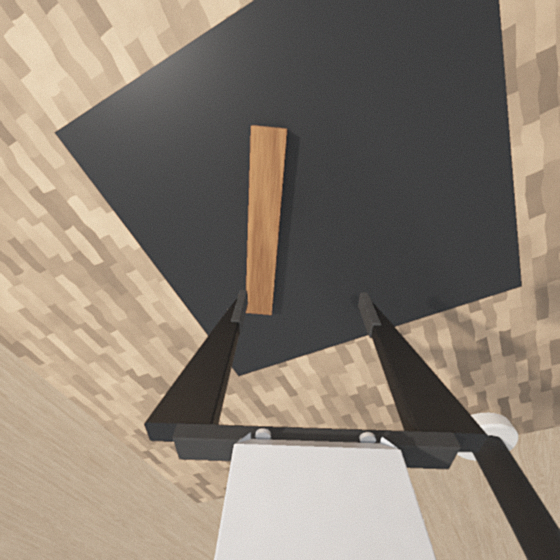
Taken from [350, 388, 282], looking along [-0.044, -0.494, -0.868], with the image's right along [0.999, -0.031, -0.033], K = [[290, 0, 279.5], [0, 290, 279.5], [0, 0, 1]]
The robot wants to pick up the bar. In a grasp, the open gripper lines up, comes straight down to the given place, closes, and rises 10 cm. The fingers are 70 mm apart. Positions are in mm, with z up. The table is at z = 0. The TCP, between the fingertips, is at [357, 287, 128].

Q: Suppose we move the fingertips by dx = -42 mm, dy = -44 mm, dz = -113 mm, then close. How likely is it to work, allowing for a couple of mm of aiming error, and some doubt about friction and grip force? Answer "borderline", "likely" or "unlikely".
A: borderline

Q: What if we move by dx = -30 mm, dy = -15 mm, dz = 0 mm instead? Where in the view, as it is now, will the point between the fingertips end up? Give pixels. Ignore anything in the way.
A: [258, 317]

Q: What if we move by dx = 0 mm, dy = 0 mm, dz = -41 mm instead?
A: [301, 268]
